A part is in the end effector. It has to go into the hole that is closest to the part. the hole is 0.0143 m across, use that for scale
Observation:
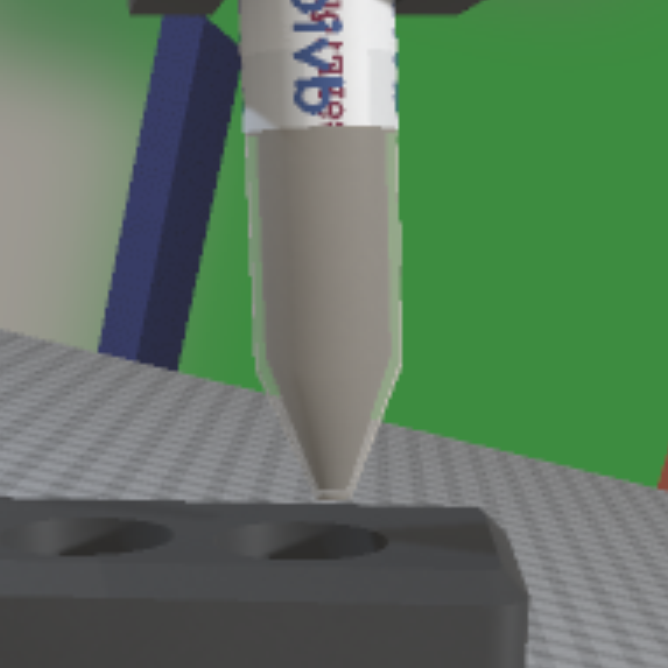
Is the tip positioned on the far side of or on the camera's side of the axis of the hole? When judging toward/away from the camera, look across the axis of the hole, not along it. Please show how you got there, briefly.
Tip at [333, 497], hole at [301, 540]
Gap along the axis ≈ 2.9 mm
Pushed straight in, it lands at [332, 532]
Its miss has a component of 8.2 px away from the camera
Scale that way ≈ 2.63 px/mm
Offset = 8.2 / 2.63 = 3.1 mm
So: Far side
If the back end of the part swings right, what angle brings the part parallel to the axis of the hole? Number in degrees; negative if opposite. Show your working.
Tip at [333, 497]
30 mm back along its center line: [320, 116]
If it were straight, that would be at [338, 115]
The difference has a component of 17.8 px left
At about 12.9 px/mm, that's 17.8 / 12.9 = 1.4 mm
Its back end leans asin(1.4 / 30) = 3° that way, so its tip points right
So: 3
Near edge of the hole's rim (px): [300, 560]
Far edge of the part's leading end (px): [333, 494]
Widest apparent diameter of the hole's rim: 176 px
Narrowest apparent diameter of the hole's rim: 38 px
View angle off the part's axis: 81°
